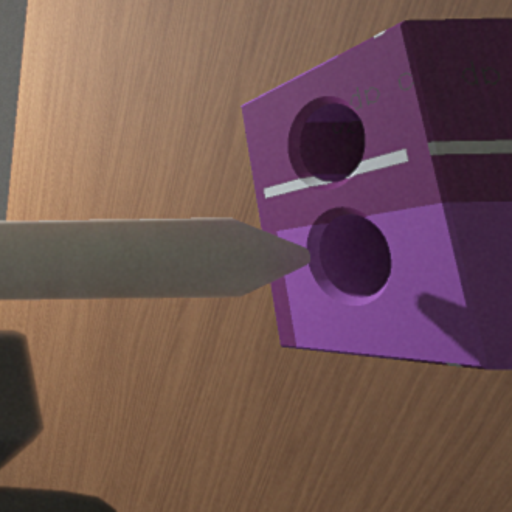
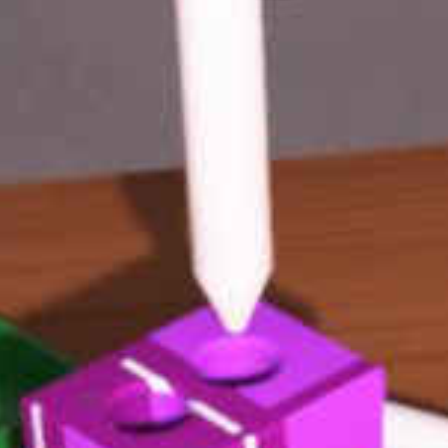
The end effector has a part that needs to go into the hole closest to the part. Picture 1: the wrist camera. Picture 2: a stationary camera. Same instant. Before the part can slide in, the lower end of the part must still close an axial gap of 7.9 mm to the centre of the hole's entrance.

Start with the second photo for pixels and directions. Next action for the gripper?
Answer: It's lined up and straight, so guide it straight in.
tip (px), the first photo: x=302, y=256
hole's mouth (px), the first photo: x=345, y=255
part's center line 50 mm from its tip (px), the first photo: x=36, y=259
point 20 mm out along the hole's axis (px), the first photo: x=238, y=257
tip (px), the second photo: x=235, y=326
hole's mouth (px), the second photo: x=237, y=361
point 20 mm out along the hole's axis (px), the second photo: x=232, y=272
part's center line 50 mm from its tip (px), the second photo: x=222, y=89
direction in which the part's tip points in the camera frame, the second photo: [0.08, 0.78, 0.62]
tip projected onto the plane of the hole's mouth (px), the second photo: x=237, y=361
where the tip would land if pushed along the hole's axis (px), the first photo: x=345, y=255
